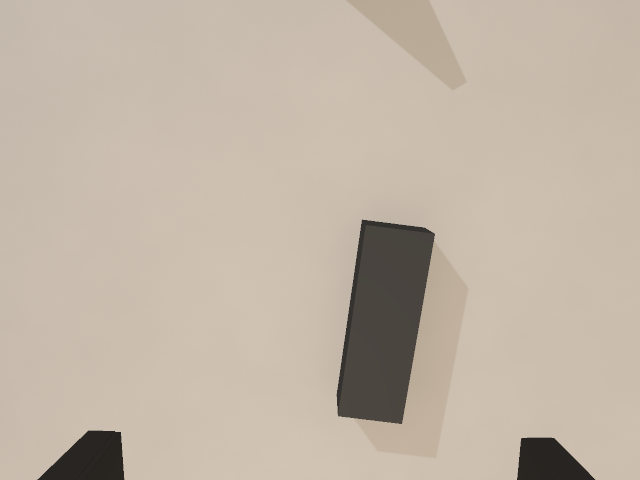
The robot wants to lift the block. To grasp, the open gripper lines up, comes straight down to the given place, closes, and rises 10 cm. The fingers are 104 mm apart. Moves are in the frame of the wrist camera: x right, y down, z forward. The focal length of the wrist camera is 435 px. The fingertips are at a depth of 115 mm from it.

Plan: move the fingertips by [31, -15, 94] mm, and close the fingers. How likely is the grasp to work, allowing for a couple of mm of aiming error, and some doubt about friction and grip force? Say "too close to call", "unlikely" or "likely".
too close to call

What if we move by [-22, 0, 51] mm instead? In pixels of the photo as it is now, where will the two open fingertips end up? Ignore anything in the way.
[126, 391] and [399, 395]

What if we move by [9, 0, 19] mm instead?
[179, 427] and [518, 433]

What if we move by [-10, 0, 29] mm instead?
[132, 414] and [446, 418]
